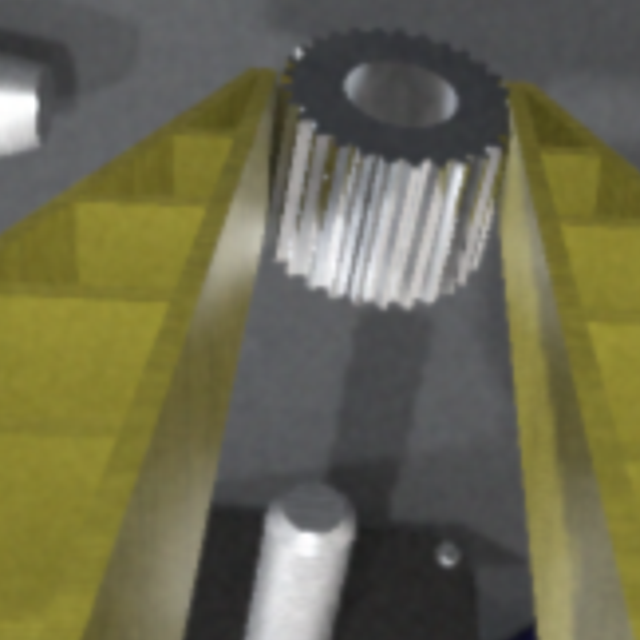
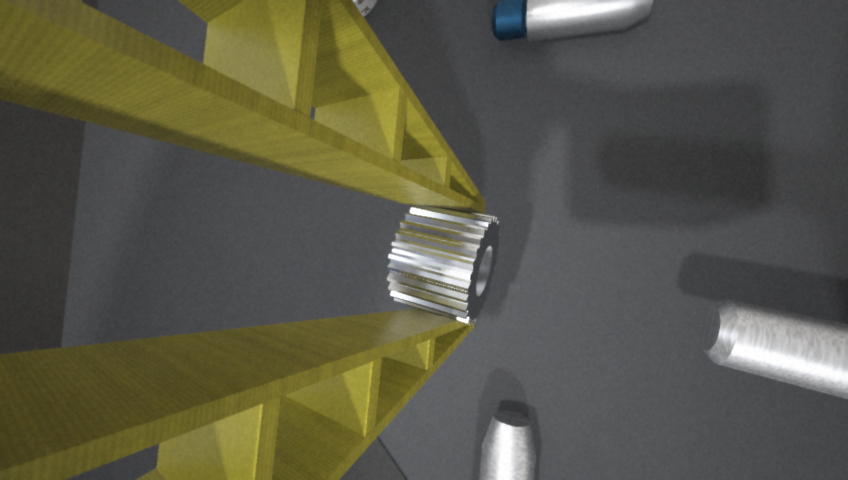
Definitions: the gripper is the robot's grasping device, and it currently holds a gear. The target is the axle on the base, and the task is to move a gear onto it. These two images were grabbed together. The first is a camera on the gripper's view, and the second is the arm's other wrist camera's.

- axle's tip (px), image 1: (313,508)
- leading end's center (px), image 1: (371,227)
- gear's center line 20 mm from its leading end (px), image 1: (398,104)
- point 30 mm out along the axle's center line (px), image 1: (343,361)
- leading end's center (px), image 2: (484,271)
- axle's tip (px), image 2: (709,328)
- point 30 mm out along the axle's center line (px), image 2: (556,291)
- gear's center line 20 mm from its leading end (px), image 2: (419,254)
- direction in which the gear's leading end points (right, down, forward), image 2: [0.91, 0.21, -0.36]
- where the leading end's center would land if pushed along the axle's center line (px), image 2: (699,321)
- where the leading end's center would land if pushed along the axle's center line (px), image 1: (320,478)
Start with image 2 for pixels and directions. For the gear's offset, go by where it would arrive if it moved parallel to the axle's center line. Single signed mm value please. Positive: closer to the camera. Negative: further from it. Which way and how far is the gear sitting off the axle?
-5.6
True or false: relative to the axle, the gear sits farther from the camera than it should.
True
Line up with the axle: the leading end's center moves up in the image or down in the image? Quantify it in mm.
down, 0.9 mm
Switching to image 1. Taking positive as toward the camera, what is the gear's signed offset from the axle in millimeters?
-5.7 mm
